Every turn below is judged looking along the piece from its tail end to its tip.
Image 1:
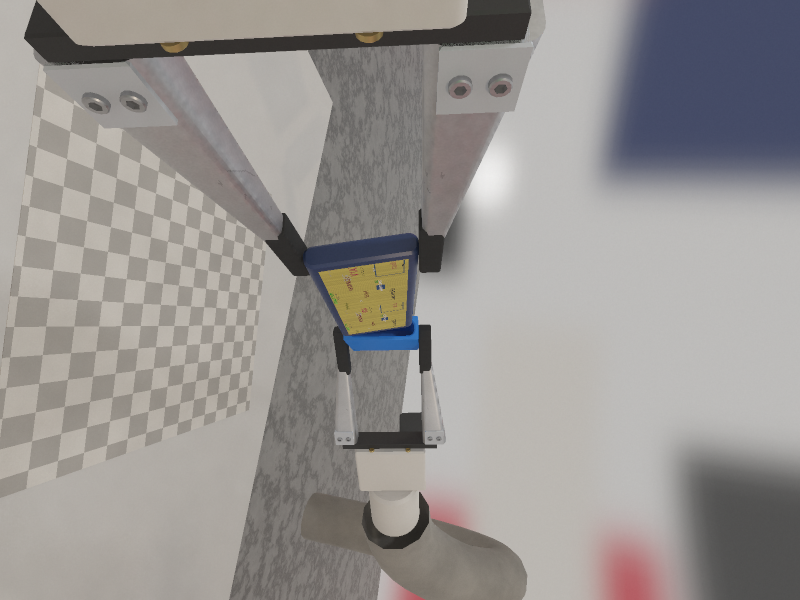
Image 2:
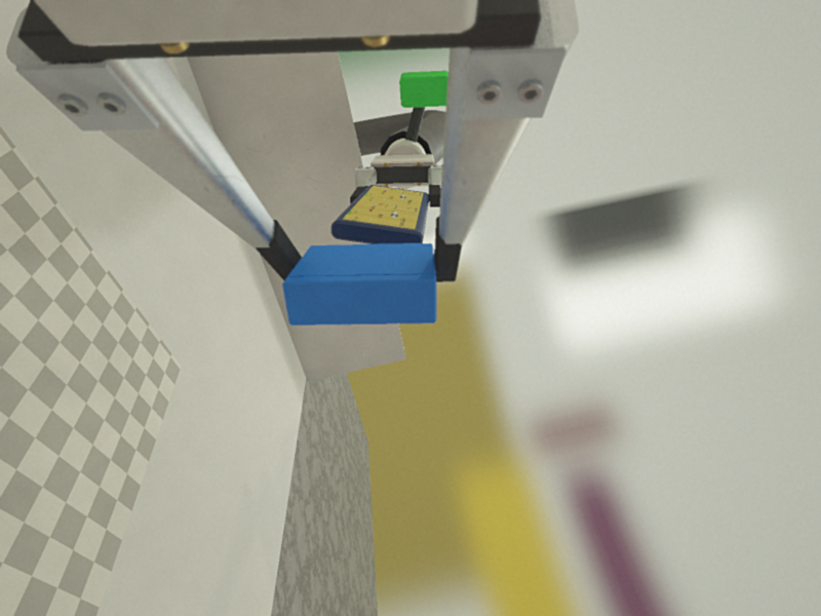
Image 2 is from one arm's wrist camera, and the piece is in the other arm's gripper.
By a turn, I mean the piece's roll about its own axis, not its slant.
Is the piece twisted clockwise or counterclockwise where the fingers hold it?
Counterclockwise
